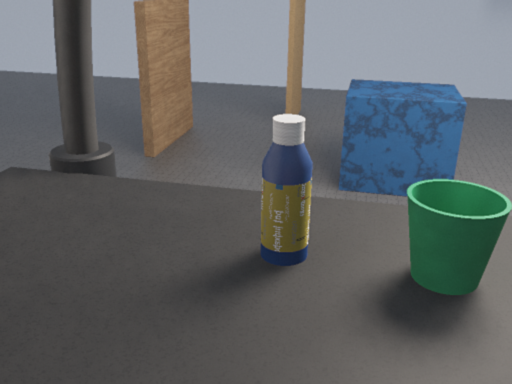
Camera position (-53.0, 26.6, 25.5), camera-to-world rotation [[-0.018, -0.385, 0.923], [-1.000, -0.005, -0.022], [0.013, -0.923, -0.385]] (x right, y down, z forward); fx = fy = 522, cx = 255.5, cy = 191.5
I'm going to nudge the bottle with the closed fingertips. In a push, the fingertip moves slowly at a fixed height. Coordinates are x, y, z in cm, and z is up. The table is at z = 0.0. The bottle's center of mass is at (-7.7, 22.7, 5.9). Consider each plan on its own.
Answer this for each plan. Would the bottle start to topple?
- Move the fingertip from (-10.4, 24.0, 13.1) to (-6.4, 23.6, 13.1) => Yes.
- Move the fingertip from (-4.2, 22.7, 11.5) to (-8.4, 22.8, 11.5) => Yes.
